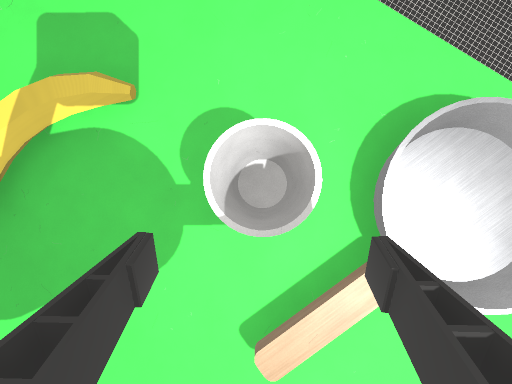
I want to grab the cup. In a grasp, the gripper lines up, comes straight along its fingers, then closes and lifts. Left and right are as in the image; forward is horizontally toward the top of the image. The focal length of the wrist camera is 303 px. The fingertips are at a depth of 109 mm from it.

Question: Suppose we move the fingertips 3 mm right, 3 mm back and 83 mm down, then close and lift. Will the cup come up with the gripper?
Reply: No.

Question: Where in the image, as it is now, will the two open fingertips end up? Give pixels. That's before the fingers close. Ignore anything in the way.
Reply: (206, 233) and (326, 235)

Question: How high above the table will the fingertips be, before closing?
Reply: 36 mm

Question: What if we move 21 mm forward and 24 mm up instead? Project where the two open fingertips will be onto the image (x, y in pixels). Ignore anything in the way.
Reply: (126, 192) and (397, 196)

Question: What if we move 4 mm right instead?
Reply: (168, 251) and (380, 255)
